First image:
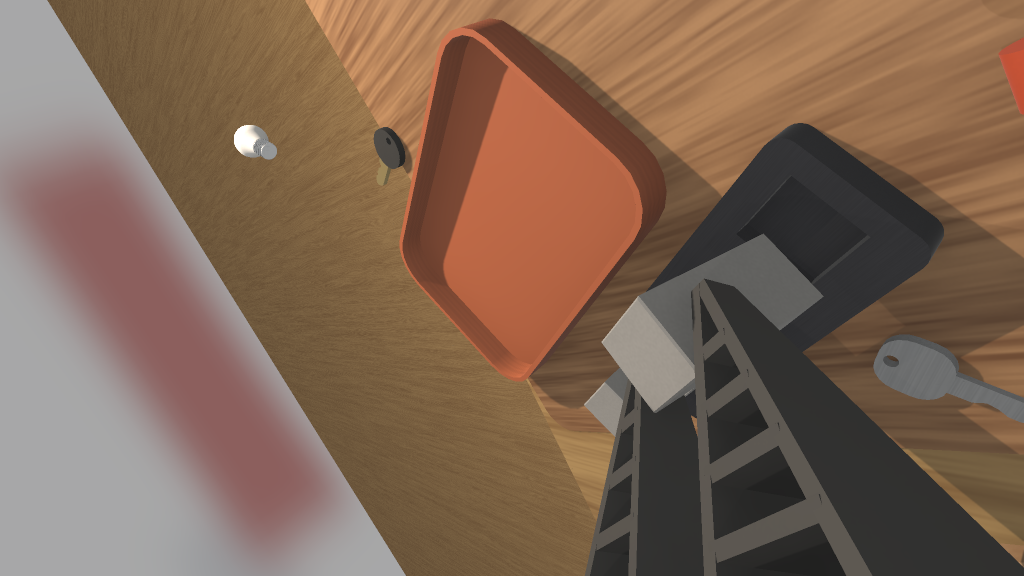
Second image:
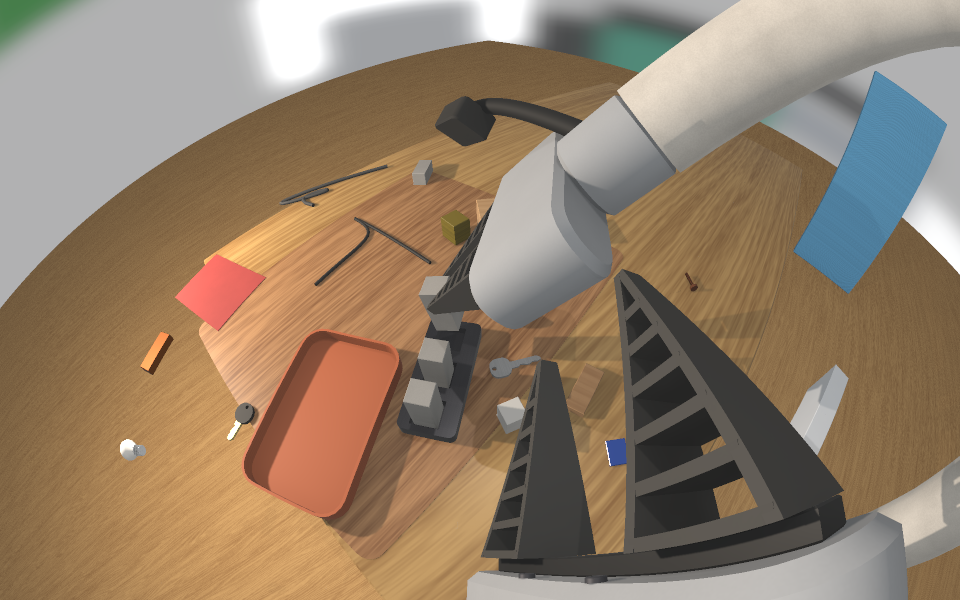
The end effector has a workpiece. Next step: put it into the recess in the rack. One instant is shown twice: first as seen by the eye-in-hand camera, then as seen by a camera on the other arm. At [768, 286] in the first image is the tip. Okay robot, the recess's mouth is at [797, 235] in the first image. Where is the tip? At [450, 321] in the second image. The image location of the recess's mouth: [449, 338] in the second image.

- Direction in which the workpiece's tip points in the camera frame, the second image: [0.23, 0.66, 0.72]
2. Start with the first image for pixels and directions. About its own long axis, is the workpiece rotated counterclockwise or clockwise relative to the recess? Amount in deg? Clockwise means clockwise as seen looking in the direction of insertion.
0°
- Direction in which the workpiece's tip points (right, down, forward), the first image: [0.80, -0.34, 0.49]
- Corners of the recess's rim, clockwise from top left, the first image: [790, 174], [870, 237], [804, 291], [736, 234]
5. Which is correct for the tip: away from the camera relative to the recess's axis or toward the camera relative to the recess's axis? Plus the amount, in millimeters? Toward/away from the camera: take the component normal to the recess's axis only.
Away, 0.1 mm
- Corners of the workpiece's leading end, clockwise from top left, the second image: [443, 313], [463, 313], [458, 330], [437, 330]
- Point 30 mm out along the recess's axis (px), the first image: [748, 288]
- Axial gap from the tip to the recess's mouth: 24.7 mm
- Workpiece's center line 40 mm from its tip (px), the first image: [659, 349]
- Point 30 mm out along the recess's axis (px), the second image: [446, 317]
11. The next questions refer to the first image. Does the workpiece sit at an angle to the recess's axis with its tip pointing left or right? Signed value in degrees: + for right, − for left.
11
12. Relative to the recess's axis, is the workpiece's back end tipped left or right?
Left
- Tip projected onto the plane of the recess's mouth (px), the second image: [453, 338]
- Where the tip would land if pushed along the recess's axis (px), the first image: [807, 242]
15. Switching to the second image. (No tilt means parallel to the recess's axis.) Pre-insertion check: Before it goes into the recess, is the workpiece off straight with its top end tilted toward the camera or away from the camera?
Its top end is tilted 4° away from the camera.
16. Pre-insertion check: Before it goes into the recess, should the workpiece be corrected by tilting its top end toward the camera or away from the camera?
Its top end should be tilted 4° toward the camera.
